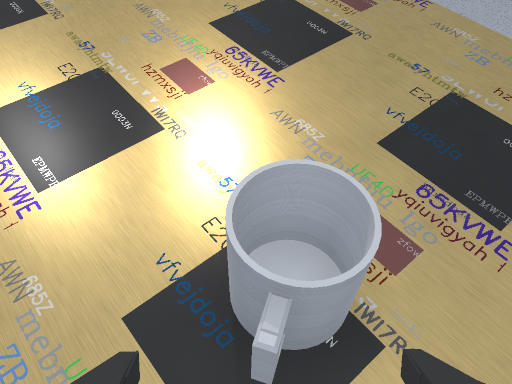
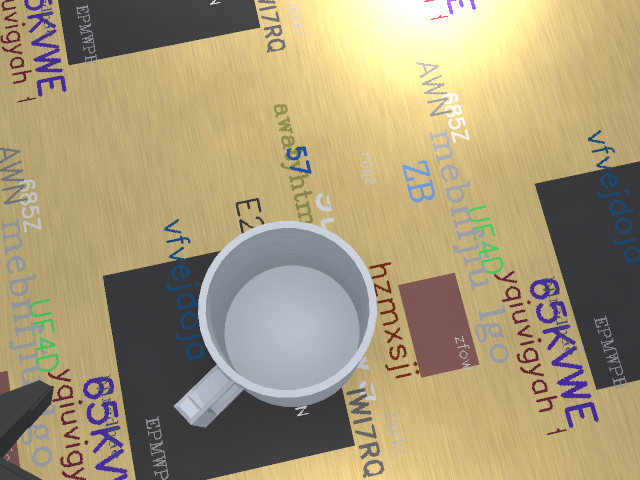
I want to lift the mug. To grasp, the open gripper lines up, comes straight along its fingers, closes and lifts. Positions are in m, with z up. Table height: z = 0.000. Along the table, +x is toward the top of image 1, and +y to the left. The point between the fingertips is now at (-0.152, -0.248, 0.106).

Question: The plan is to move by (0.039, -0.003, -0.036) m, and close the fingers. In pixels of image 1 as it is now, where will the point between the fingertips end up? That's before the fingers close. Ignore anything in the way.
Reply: (271, 306)

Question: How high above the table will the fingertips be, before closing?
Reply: 0.070 m

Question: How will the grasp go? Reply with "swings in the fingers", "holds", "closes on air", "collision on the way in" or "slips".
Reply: holds

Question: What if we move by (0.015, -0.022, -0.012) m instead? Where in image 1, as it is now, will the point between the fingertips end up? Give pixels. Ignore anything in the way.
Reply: (320, 335)

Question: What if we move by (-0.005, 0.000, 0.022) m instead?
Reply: (275, 359)

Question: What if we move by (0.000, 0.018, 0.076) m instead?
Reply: (213, 263)

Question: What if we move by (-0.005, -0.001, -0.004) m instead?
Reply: (273, 379)

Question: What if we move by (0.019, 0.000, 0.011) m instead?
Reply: (271, 304)

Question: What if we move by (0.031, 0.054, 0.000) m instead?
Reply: (142, 286)

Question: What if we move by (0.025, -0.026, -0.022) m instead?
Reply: (325, 322)
